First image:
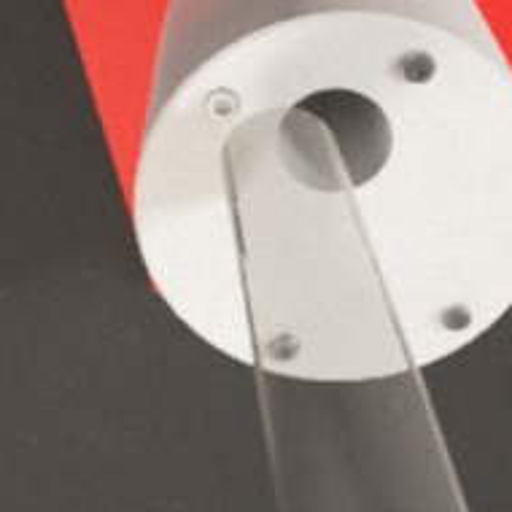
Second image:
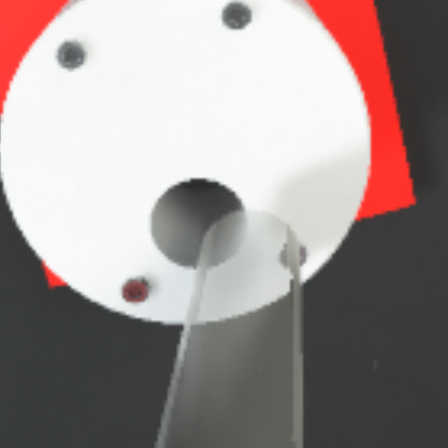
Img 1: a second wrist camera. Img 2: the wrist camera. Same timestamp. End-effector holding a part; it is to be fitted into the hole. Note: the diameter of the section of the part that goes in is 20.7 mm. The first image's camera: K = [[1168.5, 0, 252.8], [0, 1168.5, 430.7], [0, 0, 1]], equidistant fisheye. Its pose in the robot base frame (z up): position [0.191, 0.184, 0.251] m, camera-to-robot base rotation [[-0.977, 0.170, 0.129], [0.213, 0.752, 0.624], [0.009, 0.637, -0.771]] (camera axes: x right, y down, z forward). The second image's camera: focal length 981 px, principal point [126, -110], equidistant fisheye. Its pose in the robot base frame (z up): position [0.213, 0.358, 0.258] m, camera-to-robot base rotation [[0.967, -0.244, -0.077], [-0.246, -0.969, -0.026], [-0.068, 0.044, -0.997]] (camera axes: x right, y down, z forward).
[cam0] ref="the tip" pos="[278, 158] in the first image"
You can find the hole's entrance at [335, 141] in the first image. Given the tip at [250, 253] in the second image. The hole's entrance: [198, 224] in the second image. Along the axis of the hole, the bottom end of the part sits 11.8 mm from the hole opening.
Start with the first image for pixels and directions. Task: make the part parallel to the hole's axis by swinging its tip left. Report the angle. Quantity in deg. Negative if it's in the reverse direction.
-5
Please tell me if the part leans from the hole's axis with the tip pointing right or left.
Left
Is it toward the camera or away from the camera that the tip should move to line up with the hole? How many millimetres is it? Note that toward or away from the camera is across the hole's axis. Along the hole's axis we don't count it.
3.5 mm away
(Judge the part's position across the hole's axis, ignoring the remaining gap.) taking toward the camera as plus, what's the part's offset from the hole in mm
+3.5 mm
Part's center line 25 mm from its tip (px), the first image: [297, 228]
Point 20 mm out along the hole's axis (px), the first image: [343, 191]
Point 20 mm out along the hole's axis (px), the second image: [198, 261]
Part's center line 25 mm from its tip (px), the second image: [245, 306]
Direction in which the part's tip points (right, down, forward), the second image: [0.16, -0.05, 0.99]
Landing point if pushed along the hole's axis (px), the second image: [247, 232]
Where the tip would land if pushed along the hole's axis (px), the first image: [277, 130]
